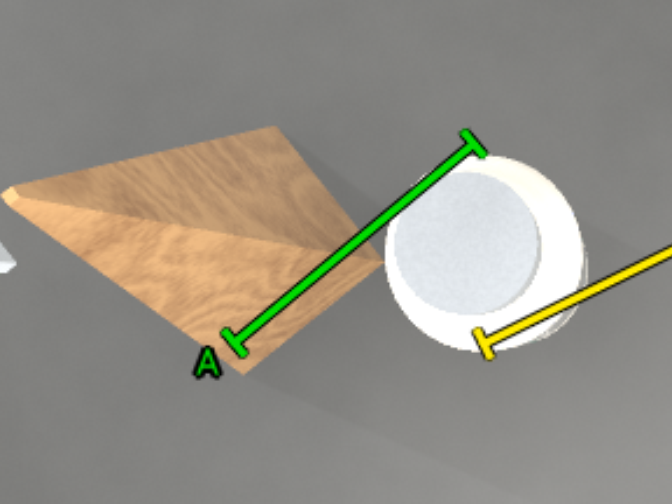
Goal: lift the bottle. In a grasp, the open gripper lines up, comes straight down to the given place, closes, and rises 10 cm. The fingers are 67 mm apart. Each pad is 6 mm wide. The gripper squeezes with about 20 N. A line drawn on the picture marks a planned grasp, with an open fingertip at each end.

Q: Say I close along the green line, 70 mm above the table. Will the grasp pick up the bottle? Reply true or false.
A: false
